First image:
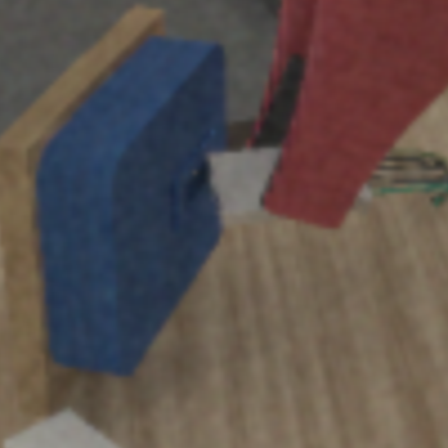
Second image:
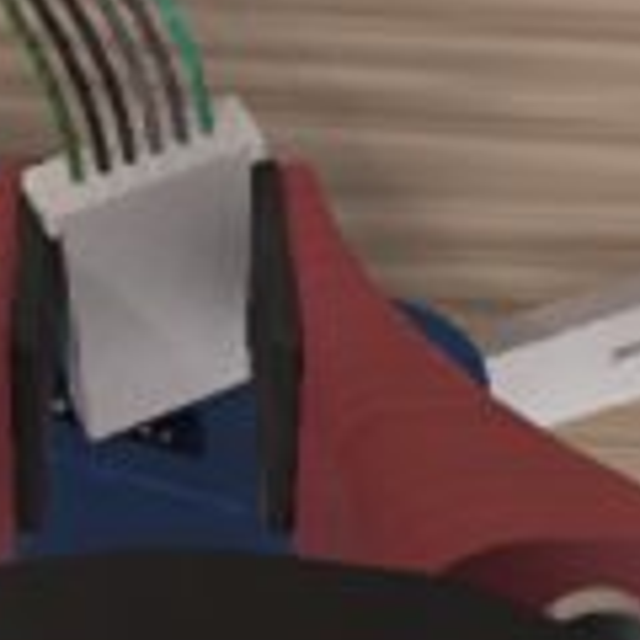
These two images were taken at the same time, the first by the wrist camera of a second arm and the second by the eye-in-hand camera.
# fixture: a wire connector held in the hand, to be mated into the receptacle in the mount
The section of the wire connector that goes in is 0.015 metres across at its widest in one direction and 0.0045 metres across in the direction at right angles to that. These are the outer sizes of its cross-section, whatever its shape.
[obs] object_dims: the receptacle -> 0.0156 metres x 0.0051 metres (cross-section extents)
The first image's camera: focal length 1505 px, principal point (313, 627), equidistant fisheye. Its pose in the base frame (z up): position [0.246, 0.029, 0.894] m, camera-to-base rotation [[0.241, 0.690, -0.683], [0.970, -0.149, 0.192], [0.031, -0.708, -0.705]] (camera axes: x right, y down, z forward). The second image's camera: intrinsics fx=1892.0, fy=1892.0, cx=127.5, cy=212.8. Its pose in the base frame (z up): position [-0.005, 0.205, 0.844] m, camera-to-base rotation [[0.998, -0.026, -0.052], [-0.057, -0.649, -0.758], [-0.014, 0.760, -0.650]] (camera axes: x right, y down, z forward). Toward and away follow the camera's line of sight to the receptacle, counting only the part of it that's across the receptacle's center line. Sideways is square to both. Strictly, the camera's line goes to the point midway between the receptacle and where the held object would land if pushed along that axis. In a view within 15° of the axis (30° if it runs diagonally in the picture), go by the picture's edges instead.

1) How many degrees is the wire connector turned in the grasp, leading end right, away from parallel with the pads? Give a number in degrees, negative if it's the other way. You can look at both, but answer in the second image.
3.8

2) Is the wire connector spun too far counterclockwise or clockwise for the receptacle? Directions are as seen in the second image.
Counterclockwise

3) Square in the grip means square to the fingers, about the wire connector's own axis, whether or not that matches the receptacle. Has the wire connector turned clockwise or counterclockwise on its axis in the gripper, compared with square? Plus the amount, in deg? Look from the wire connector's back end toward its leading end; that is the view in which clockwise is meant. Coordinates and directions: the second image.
Counterclockwise, 23.4 degrees

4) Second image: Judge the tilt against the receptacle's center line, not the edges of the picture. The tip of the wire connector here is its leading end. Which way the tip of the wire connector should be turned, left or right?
It should be turned to the left.

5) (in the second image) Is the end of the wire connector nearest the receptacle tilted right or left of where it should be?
right

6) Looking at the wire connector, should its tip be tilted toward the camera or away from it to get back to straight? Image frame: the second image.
toward
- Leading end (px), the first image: (213, 190)
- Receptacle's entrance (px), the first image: (198, 180)
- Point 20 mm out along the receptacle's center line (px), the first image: (296, 195)
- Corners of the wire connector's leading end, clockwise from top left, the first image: (206, 154), (221, 214), (220, 228), (205, 168)
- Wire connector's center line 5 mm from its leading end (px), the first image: (238, 187)
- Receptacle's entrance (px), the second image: (121, 412)
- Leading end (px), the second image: (164, 389)
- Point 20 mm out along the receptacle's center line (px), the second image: (237, 279)
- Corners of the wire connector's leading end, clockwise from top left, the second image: (70, 402), (234, 336), (258, 376), (91, 443)
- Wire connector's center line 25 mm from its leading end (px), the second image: (147, 197)
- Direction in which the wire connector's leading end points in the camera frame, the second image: [0.07, 0.63, 0.77]
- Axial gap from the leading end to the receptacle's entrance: 3.8 mm
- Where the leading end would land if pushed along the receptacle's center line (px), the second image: (144, 412)
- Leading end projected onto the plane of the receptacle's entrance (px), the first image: (194, 188)

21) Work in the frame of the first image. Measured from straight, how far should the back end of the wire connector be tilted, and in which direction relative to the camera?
26.1°, toward the camera

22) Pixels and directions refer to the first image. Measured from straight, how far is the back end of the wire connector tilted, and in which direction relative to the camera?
26.1°, away from the camera
